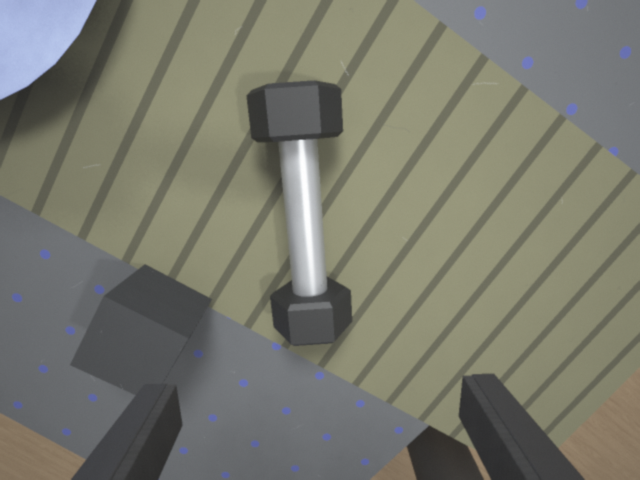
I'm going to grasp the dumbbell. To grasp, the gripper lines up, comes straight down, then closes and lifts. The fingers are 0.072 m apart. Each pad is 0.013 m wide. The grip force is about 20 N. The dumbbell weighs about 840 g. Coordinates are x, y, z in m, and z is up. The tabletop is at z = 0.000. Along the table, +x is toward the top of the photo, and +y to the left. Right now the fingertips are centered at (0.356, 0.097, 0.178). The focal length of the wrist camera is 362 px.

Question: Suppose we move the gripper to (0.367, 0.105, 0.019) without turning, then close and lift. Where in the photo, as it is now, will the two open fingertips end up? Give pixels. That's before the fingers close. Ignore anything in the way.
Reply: (249, 219) and (357, 217)

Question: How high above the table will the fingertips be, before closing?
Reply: 0.019 m

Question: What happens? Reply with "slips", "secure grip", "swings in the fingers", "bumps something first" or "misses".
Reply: secure grip
